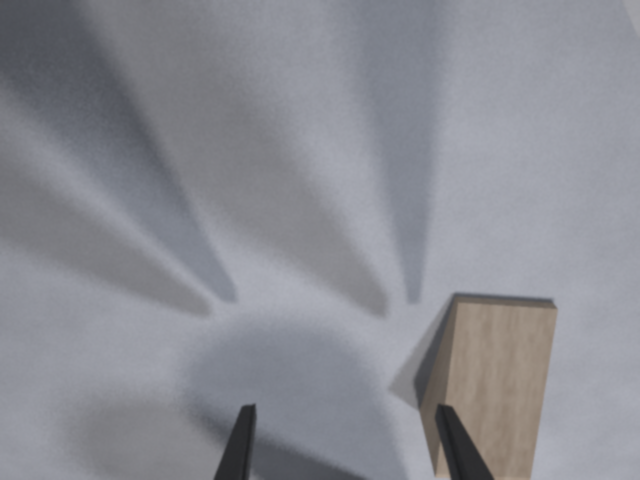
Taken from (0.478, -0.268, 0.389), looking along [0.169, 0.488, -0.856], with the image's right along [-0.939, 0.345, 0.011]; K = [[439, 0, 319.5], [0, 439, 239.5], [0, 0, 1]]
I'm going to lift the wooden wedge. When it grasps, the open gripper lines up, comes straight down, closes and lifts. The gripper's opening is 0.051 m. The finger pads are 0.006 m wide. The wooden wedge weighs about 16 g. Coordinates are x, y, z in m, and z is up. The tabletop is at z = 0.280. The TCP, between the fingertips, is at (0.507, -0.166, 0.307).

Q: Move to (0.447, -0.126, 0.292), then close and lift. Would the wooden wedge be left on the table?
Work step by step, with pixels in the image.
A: Open fingertips: (476, 403) and (628, 403)
Their height above the table: 0.012 m
Way in: a finger hits the wooden wedge at (479, 425).
Answer: Yes

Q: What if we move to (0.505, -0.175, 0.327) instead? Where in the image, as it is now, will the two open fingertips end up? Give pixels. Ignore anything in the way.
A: (236, 458) and (455, 458)

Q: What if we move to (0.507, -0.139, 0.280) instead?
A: (295, 393) and (434, 394)

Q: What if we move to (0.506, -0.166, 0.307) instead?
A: (259, 409) and (438, 409)

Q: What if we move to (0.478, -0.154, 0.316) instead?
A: (369, 442) and (558, 442)

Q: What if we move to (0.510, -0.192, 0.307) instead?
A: (203, 348) and (402, 349)

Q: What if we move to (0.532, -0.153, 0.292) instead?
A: (209, 414) and (360, 414)

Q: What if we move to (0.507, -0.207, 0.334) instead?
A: (144, 399) and (422, 399)
